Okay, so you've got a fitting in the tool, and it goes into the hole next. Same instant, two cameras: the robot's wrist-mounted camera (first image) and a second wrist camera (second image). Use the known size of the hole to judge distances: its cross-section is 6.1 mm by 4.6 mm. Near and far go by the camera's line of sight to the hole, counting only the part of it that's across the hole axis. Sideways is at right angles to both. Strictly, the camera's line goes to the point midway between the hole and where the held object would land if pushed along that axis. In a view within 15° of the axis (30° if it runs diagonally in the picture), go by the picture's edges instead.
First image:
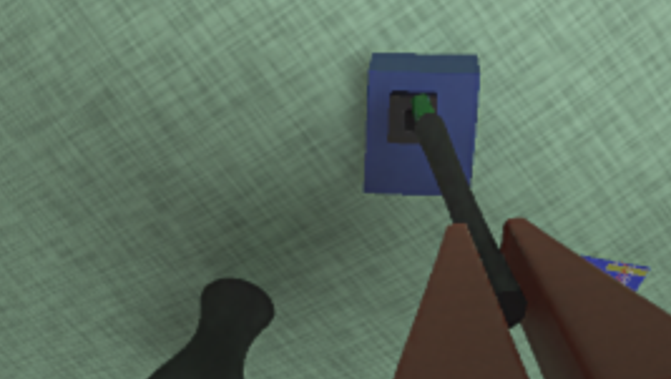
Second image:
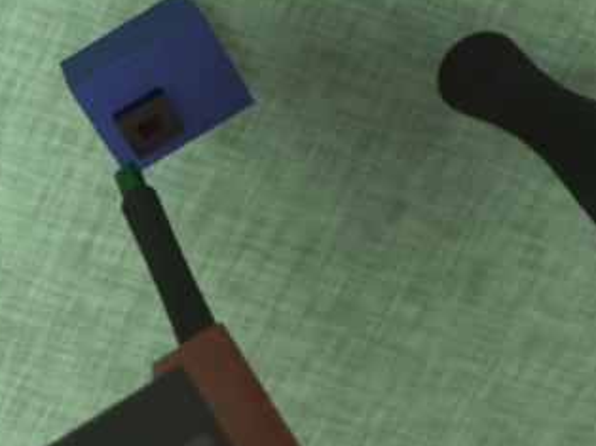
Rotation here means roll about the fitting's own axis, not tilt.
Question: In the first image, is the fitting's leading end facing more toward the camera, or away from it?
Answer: Away

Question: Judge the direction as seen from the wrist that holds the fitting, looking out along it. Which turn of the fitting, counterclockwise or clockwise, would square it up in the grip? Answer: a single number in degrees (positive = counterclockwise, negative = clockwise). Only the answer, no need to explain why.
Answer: -11
